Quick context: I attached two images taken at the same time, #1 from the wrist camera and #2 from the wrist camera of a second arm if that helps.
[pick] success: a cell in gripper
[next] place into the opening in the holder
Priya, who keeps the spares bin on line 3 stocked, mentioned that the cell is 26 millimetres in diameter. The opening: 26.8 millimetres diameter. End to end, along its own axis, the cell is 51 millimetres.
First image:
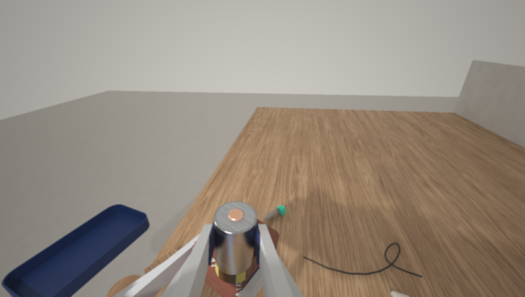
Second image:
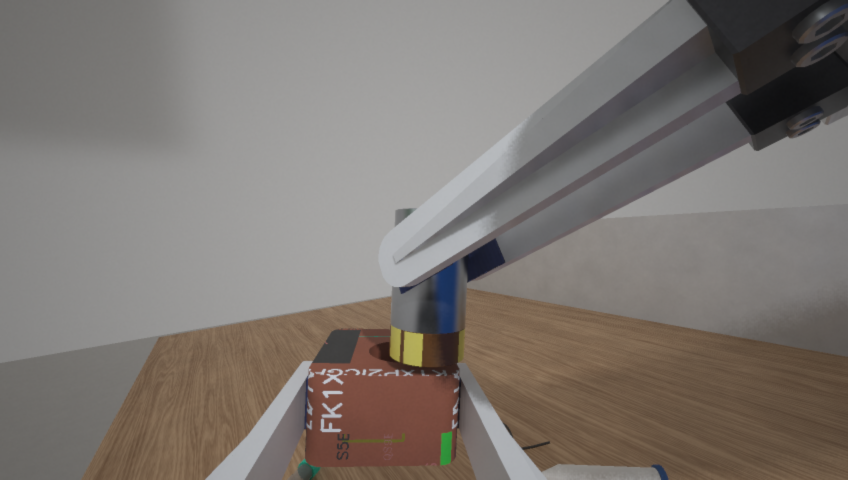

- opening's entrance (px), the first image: (240, 248)
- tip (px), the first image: (234, 265)
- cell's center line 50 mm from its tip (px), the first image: (235, 215)
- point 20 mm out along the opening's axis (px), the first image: (241, 230)
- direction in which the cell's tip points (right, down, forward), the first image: [-0.09, 0.87, 0.49]
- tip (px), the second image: (426, 354)
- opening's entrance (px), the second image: (403, 351)
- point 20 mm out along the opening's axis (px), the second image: (405, 300)
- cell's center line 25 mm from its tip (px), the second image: (429, 283)
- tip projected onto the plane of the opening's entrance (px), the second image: (425, 366)
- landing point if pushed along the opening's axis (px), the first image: (233, 269)

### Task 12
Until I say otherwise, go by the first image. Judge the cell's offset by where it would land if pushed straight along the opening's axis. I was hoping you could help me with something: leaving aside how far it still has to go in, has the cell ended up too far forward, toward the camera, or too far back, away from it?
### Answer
forward

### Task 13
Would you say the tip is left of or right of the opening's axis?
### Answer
left

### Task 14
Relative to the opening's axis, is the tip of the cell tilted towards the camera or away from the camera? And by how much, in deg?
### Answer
0 degrees
